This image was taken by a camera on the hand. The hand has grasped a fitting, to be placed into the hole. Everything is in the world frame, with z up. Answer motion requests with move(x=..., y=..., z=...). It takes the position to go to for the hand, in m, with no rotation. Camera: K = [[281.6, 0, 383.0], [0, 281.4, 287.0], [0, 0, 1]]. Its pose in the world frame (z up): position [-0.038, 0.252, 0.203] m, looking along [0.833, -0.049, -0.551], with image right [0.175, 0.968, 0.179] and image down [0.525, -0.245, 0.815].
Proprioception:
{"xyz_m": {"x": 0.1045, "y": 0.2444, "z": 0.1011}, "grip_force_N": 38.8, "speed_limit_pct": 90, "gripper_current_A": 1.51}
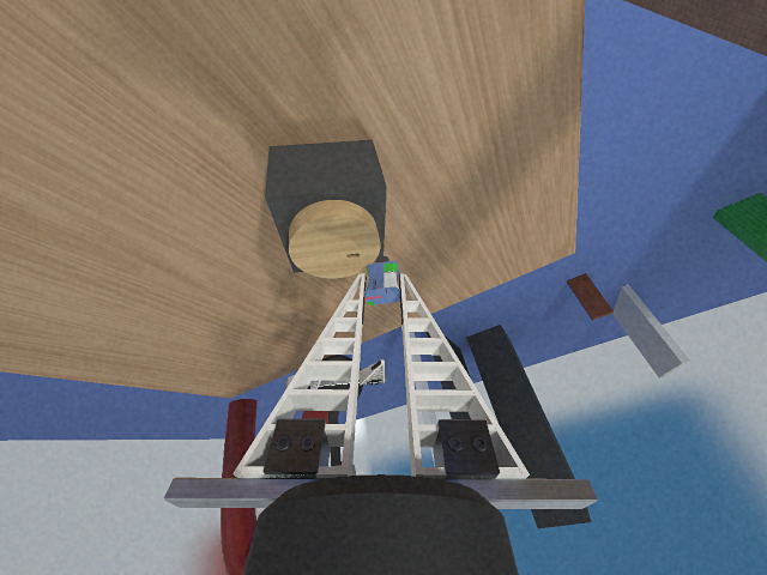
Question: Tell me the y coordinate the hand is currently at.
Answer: 0.2444
